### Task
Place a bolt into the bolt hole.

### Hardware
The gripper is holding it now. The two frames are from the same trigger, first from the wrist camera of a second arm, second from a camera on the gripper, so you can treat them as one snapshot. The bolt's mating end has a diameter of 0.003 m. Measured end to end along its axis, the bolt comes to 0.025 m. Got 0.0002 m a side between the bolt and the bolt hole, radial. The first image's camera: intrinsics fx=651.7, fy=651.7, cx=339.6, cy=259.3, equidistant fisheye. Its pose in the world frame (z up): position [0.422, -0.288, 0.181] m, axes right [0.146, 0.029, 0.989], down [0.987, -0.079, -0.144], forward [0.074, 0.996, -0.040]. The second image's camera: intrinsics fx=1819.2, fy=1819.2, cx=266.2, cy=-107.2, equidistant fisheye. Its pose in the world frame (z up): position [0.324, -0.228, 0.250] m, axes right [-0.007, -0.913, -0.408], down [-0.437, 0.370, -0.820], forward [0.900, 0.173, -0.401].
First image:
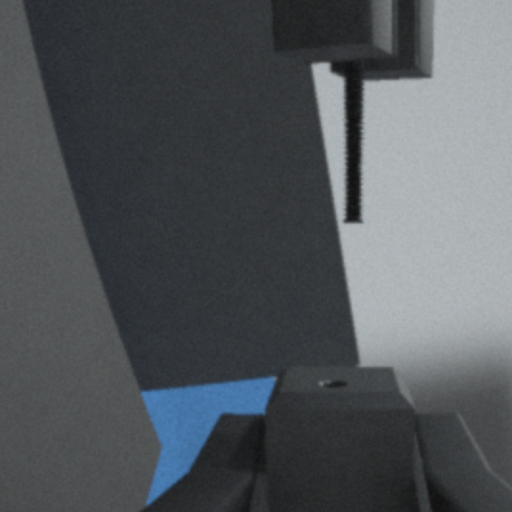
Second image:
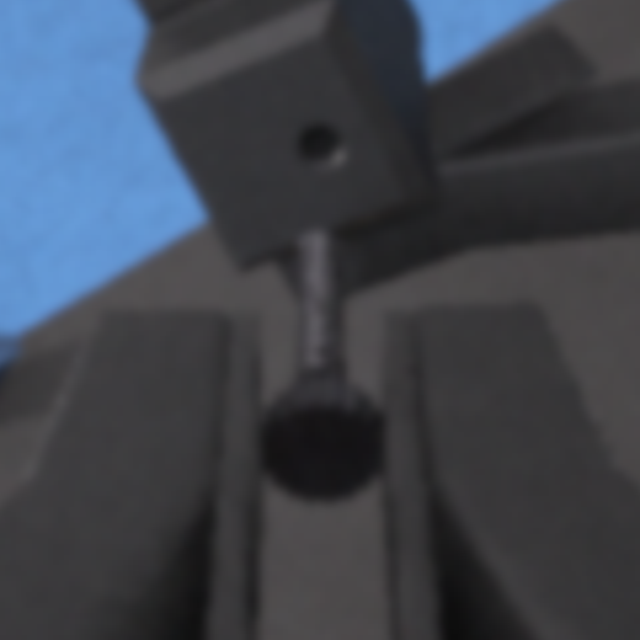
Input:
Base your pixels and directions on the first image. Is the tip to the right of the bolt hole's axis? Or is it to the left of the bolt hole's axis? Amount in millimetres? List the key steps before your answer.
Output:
Tip at [353, 223], bolt hole at [333, 383]
Gap along the axis ≈ 22.3 mm
Pushed straight in, it lands at [352, 387]
Its miss has a component of 19.1 px right
Scale that way ≈ 7.25 px/mm
Offset = 19.1 / 7.25 = 2.6 mm
Final answer: 2.6 mm right
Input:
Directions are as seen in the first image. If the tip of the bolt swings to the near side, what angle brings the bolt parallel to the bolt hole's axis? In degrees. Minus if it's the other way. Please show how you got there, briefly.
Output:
Tip at [353, 223]
20 mm back along its center line: [354, 72]
If it were straight, that would be at [353, 73]
The difference has a component of 1.2 px to the near side
At about 1.53 px/mm, that's 1.2 / 1.53 = 0.8 mm
Its back end leans asin(0.8 / 20) = 2° that way, so its tip points to the far side
Final answer: 2
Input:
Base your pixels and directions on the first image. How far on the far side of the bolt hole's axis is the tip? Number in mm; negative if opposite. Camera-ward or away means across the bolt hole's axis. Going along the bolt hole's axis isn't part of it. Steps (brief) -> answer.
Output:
The first image: tip at [353, 223], bolt hole at [333, 383]
The second image: tip at [319, 248], bolt hole at [320, 146]
Let g be the gap along the axis, d the offset away from the first image's camera, and s the offset to the right in the first image
s ≈ 2.6 mm
In the first image it looks 21.1 mm out along the axis: 0.96 g + 0.27 d = 21.1
In the second image it looks 0.3 mm across the axis (right is positive): -0.89 d - 0.46 s = 0.3
Solving: g = 22.5 mm, d = -1.7 mm
Final answer: -1.7
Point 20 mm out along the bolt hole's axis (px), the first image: [333, 239]
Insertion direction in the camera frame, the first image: [0.00, 1.00, 0.08]
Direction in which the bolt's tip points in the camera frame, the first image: [0.00, 0.99, 0.12]
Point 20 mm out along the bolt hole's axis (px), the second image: [313, 270]
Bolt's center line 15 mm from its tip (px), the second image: [321, 363]
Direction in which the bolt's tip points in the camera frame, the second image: [0.02, -0.29, 0.96]
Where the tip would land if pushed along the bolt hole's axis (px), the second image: [326, 111]
